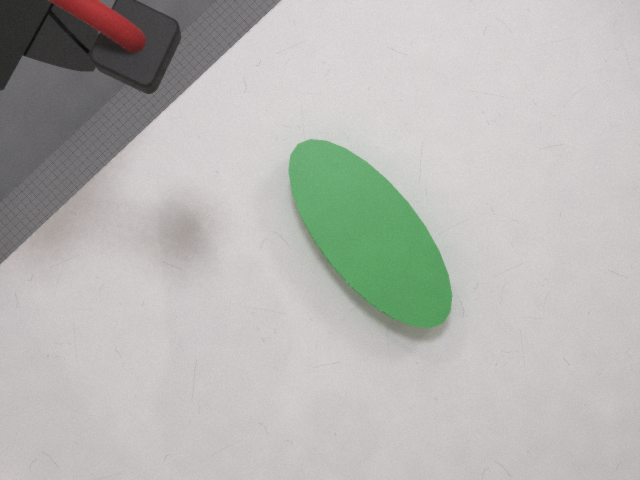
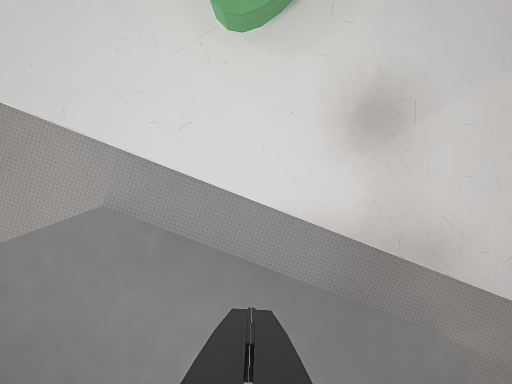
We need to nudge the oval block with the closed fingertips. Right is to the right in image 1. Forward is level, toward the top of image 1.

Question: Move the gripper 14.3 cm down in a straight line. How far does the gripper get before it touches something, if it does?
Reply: About 11.9 cm
